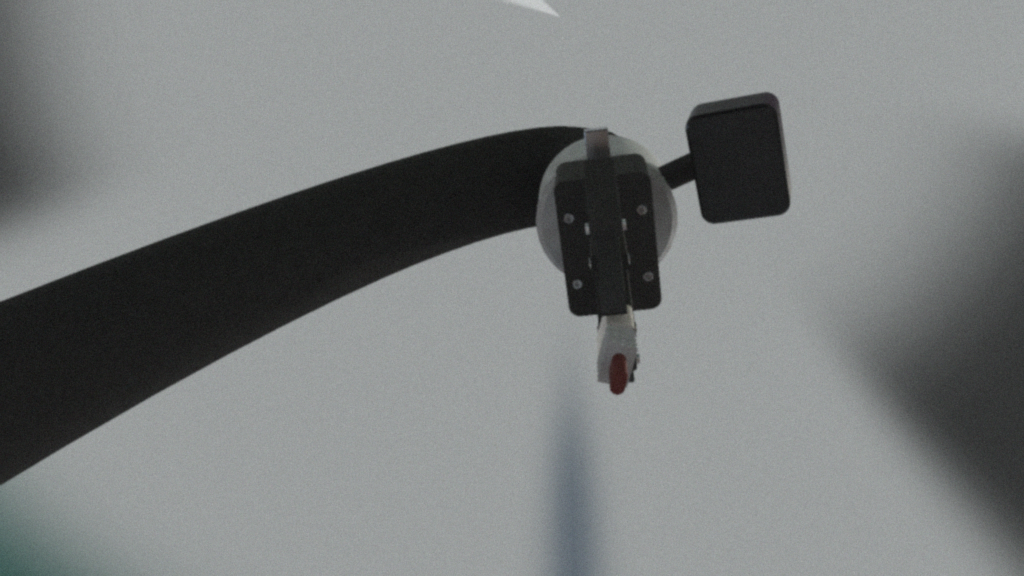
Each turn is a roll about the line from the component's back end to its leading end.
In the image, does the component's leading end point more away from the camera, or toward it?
toward
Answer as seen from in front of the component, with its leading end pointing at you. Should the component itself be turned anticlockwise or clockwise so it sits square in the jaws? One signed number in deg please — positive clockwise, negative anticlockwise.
-19.4
